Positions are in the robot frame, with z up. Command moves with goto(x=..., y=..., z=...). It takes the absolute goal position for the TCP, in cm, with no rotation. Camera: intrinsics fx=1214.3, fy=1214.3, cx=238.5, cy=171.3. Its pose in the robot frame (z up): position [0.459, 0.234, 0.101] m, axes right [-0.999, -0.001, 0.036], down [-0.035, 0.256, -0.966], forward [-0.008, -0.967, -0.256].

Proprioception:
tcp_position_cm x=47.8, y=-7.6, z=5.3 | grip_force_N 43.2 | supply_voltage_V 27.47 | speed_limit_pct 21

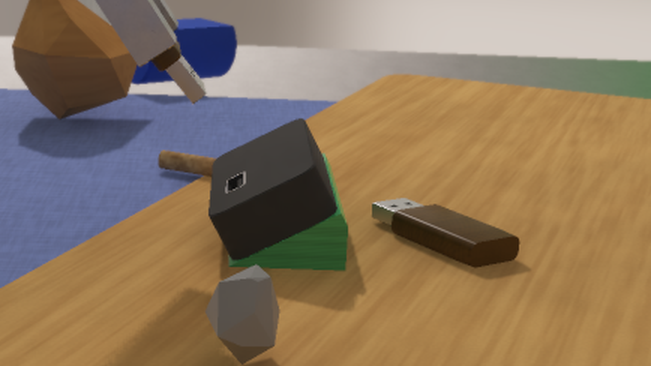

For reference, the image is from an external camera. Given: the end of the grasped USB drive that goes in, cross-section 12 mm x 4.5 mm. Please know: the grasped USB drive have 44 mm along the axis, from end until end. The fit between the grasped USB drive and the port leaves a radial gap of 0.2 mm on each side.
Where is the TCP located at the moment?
x=47.8, y=-7.6, z=5.3

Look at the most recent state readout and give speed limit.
21%
